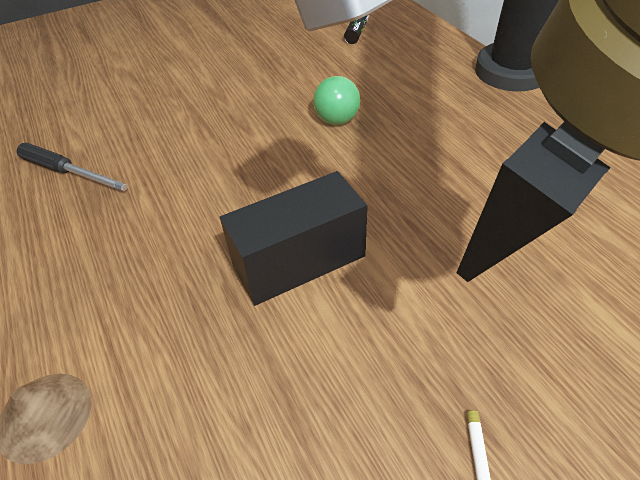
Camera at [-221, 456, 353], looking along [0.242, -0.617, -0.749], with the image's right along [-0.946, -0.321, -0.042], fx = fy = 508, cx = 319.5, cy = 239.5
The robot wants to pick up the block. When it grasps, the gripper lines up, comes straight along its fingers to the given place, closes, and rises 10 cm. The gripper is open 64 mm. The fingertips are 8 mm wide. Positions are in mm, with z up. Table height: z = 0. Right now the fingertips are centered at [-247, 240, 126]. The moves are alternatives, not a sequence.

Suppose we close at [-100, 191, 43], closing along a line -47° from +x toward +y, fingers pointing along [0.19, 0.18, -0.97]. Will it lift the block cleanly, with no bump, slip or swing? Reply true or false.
true

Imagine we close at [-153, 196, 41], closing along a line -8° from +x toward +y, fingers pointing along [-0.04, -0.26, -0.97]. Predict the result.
A finger hits the block on the way in.

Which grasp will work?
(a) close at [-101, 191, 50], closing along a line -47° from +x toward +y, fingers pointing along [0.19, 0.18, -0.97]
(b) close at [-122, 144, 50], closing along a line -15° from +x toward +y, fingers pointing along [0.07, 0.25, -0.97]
(a)
